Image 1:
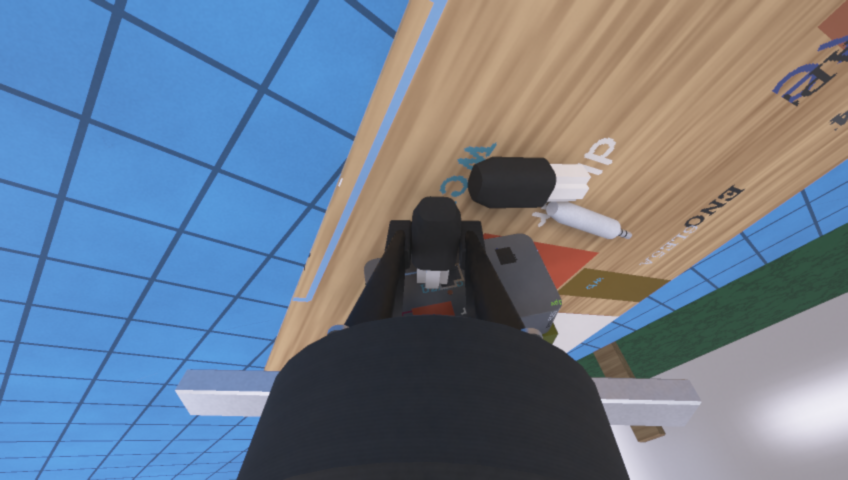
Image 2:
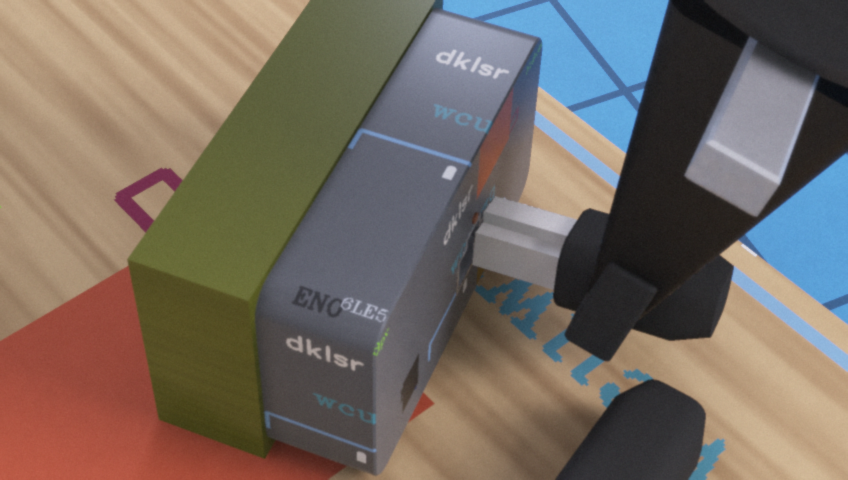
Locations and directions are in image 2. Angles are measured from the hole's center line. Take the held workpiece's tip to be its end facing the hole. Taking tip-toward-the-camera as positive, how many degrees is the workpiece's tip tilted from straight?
-4 degrees
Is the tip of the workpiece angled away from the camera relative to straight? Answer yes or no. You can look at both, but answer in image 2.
yes
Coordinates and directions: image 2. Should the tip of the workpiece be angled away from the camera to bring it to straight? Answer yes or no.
no
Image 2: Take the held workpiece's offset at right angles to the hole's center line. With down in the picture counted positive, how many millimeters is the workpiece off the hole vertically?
-4.0 mm
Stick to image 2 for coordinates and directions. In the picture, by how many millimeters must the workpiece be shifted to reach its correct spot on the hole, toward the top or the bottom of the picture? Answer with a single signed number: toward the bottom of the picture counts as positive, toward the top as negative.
+4.0 mm
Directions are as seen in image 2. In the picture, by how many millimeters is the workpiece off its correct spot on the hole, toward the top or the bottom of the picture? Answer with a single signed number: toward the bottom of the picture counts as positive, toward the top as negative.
-4.0 mm
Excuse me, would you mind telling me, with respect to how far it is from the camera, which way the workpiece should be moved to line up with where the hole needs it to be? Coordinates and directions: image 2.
Nearer the camera
